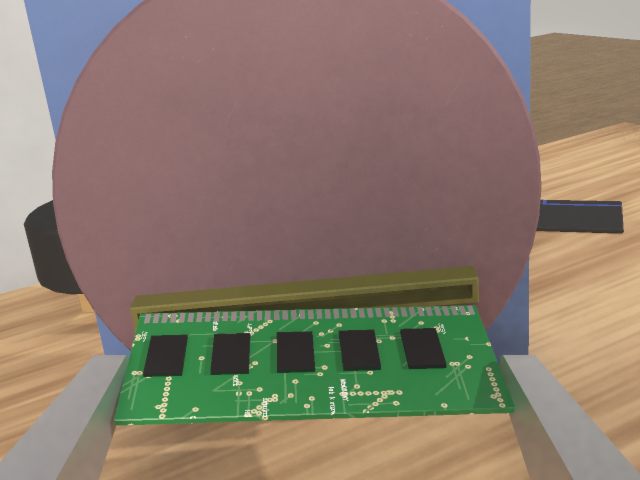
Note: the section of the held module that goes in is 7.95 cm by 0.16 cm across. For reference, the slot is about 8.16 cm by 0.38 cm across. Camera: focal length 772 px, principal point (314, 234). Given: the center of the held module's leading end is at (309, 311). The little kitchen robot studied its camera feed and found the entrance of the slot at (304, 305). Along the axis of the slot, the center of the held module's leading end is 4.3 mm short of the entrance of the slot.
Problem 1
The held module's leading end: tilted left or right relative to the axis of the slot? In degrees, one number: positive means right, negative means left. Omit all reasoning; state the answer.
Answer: -3
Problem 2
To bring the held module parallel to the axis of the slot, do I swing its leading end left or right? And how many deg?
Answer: Right, 3 deg
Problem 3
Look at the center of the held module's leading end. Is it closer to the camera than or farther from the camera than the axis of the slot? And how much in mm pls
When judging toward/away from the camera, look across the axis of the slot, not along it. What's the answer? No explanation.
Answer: Closer, 1 mm
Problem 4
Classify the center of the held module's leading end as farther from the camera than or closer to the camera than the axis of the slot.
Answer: Closer
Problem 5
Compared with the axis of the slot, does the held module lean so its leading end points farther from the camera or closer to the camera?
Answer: Closer
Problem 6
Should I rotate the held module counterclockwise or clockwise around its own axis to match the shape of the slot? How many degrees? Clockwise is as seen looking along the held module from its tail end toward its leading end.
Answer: Counterclockwise, 6 deg
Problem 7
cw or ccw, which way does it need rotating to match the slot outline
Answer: ccw
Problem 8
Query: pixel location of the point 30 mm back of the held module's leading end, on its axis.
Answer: (315, 398)
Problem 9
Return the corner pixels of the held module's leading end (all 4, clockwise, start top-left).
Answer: (147, 313), (467, 304), (467, 310), (148, 318)
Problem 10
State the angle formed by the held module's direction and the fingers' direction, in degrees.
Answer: 9 deg
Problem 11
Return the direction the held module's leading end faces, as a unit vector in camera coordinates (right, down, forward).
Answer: [-0.05, -0.50, 0.86]
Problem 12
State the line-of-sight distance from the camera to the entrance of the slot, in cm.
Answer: 18.9 cm
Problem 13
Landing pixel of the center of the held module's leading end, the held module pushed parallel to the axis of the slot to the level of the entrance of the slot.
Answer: (309, 303)
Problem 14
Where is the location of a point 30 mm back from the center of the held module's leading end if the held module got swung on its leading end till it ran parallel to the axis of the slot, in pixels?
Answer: (308, 380)
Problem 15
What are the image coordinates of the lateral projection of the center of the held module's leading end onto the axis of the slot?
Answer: (303, 314)
